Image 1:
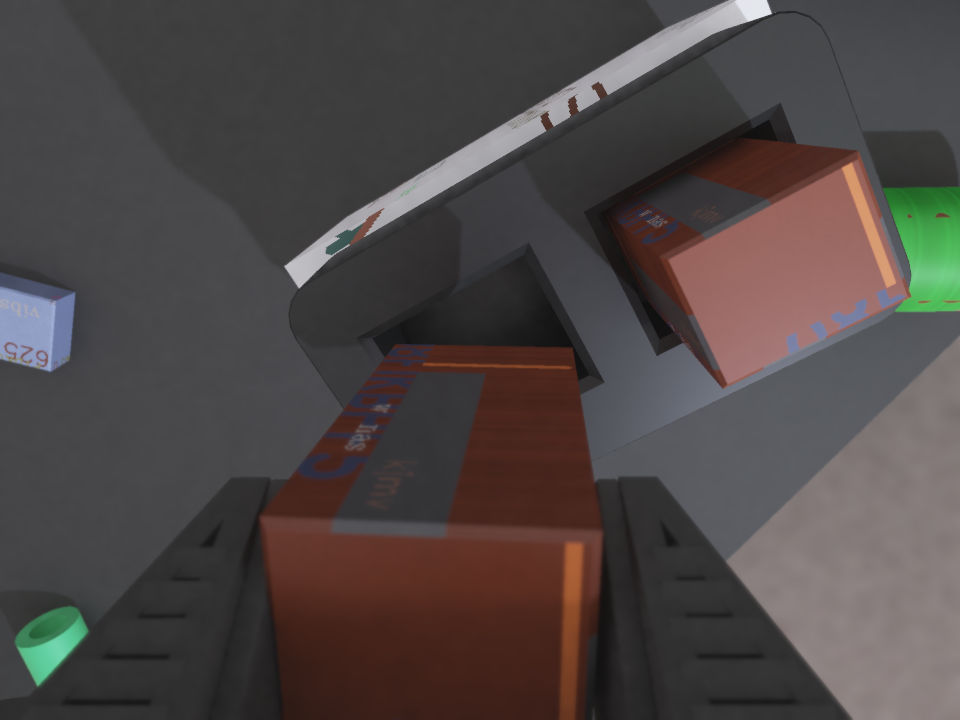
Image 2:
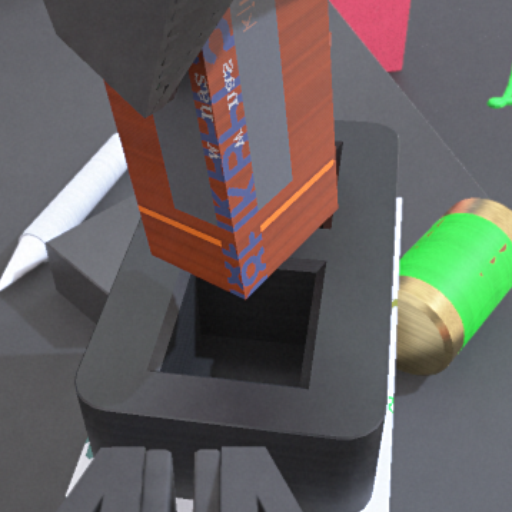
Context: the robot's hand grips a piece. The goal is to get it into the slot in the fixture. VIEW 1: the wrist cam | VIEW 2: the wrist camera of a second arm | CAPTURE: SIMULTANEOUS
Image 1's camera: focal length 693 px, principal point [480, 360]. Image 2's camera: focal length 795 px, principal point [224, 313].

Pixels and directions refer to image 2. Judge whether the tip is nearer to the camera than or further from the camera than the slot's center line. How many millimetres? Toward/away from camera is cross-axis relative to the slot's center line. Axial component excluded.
0.5 mm nearer
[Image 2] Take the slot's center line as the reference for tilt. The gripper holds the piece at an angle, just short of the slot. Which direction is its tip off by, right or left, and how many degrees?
Right, 6 degrees
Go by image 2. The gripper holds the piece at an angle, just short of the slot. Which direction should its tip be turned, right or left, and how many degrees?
Left, 6 degrees
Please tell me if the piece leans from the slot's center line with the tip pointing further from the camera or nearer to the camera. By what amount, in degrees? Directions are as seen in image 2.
1 deg further
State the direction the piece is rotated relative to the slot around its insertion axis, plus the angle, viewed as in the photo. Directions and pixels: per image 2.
clockwise, 29°
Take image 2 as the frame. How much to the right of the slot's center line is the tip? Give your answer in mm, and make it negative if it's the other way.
+1.1
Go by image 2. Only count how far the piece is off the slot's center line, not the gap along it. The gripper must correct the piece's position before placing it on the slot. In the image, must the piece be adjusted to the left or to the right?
To the left
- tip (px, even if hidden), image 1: [483, 410]
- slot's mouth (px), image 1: [481, 360]
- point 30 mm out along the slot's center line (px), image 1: [481, 426]
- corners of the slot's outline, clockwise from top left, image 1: [370, 341], [524, 256], [591, 378], [443, 453]
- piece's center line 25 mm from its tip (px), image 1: [468, 475]
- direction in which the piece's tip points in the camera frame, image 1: [0.09, -0.28, 0.96]
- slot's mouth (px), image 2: [242, 312]
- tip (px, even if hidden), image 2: [245, 234]
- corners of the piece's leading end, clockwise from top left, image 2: [158, 256], [246, 180], [332, 212], [245, 298]
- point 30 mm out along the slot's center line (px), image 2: [238, 194]
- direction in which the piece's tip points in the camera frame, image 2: [0.14, 0.69, 0.71]
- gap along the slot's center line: 21.1 mm
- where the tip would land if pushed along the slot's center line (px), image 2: [247, 313]
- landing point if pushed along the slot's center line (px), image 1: [483, 366]
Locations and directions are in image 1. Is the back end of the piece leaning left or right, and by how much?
Left, 5°
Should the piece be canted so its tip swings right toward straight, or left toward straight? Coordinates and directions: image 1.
Left
